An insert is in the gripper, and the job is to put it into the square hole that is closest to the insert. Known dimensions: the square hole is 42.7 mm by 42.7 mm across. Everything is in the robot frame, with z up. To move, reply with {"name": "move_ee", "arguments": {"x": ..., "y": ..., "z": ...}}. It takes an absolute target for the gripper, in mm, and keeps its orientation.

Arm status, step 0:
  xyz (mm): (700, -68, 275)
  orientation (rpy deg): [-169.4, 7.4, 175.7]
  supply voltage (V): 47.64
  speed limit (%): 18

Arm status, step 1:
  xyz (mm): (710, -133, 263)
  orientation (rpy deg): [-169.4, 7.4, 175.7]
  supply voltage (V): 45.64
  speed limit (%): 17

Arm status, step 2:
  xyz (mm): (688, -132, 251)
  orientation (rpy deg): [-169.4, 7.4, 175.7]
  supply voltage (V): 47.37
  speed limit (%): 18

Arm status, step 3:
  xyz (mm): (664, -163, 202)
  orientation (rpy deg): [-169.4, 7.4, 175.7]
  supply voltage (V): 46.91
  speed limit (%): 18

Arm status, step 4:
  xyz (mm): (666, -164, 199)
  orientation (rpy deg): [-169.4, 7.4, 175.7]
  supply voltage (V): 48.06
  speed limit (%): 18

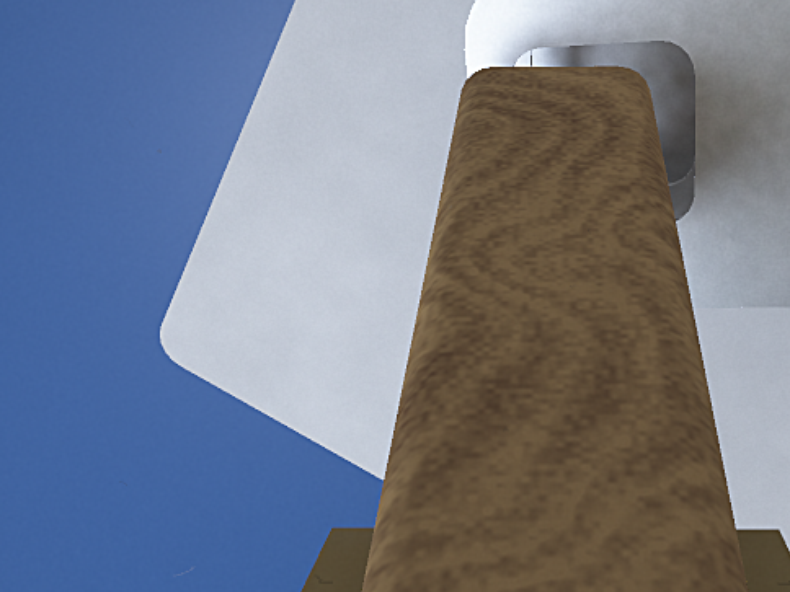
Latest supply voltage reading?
48.06 V
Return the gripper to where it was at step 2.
{"name": "move_ee", "arguments": {"x": 688, "y": -132, "z": 251}}
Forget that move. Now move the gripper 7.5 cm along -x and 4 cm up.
{"name": "move_ee", "arguments": {"x": 591, "y": -164, "z": 239}}
